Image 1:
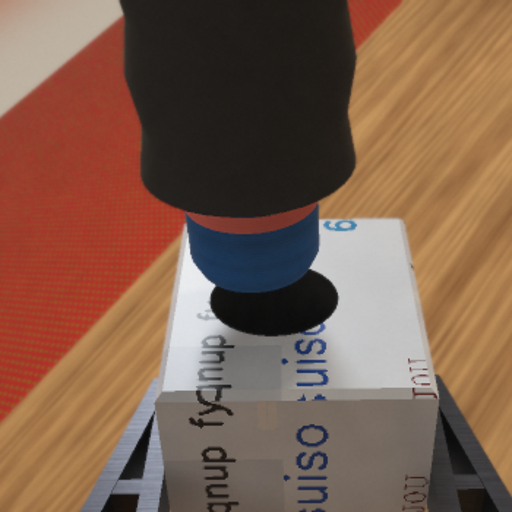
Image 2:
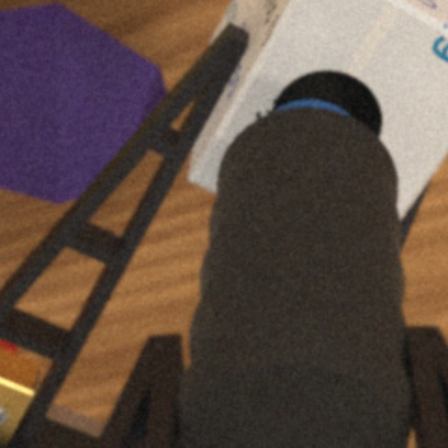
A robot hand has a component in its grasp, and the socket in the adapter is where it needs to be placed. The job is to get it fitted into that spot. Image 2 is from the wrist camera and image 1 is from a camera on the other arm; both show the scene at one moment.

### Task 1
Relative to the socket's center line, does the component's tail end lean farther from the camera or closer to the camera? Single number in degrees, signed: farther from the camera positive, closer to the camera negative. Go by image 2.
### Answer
0.0

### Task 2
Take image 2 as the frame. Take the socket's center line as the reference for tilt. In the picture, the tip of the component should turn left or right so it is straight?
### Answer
left

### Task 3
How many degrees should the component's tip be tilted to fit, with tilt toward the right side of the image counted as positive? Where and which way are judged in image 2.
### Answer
-1.8°

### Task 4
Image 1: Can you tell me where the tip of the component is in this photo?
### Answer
[256, 260]

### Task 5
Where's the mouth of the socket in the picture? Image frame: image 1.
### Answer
[274, 297]

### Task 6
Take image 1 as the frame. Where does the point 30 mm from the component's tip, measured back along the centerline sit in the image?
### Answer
[238, 42]

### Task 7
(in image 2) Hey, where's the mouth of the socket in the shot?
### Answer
[326, 122]

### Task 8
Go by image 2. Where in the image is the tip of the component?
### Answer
[310, 144]

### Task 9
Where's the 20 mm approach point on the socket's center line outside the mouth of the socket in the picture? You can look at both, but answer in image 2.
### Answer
[328, 182]

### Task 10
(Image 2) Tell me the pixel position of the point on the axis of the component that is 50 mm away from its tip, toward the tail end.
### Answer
[299, 329]

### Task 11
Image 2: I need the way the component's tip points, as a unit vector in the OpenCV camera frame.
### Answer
[0.02, -0.61, 0.79]

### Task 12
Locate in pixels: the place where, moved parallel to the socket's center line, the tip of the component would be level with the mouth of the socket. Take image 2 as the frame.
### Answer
[310, 123]

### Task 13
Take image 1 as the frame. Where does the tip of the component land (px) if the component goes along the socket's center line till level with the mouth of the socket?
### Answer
[258, 304]
